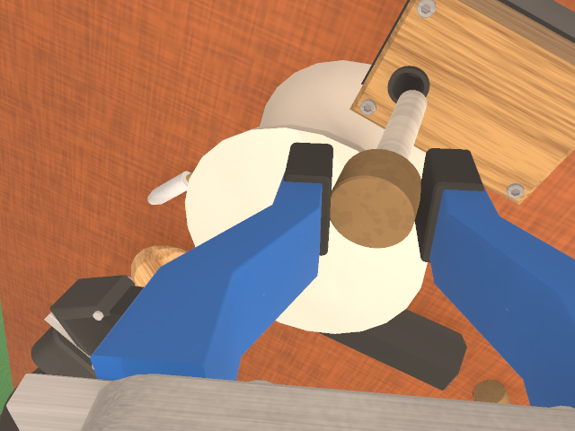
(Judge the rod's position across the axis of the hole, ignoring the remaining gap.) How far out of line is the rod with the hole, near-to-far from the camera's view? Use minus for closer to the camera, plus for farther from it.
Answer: +1.6 mm
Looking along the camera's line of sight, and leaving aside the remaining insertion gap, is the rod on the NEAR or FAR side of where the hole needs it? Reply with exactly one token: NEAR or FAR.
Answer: FAR
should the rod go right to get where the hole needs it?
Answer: no
